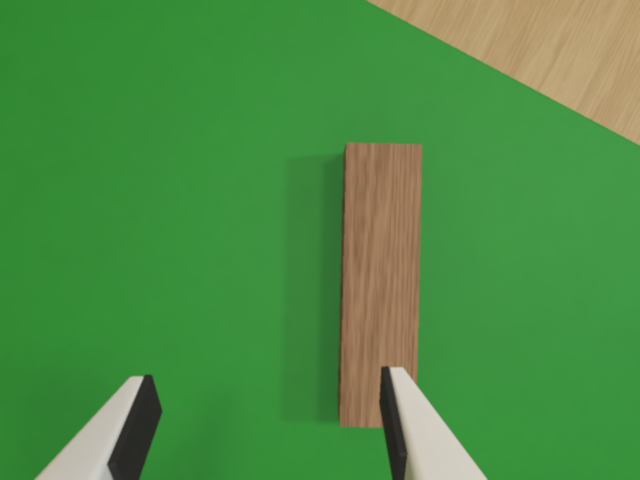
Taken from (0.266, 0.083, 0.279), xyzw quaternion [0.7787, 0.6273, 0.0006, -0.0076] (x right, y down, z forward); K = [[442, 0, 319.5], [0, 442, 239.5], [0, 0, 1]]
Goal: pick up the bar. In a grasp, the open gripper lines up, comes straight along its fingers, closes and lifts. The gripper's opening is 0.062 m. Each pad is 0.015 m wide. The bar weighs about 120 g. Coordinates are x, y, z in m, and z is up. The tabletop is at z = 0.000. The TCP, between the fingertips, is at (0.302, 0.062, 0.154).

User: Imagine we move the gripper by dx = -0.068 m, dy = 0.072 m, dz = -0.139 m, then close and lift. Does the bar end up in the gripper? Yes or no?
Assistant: Yes

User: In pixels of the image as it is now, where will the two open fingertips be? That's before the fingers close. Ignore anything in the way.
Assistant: (335, 177) and (439, 173)

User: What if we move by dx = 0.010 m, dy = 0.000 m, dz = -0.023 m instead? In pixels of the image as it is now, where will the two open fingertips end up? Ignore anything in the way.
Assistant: (189, 399) and (376, 393)

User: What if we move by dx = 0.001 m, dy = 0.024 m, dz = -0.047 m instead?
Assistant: (262, 340) and (422, 334)

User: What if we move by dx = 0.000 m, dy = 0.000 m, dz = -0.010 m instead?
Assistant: (169, 381) and (375, 374)

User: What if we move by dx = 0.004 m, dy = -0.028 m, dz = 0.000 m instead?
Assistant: (61, 427) and (284, 419)
